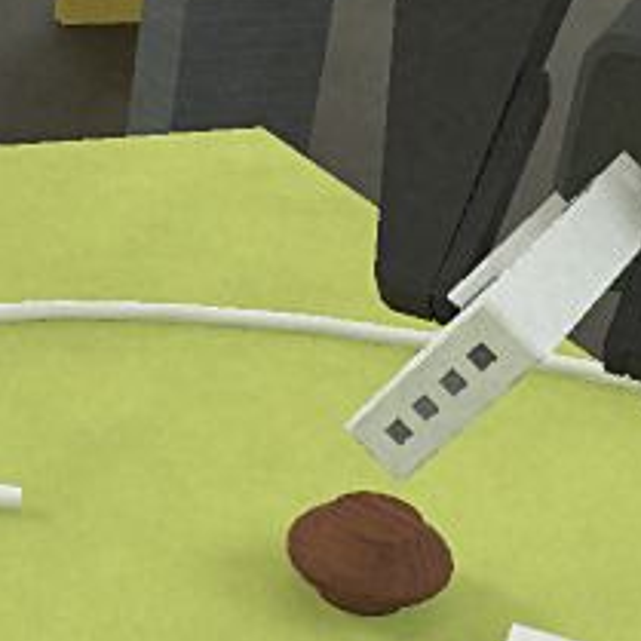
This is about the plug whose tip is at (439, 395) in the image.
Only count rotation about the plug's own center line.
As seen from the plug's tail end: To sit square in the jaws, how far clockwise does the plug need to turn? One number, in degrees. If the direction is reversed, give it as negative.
31
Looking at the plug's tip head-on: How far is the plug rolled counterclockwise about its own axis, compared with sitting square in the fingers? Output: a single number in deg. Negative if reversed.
-31
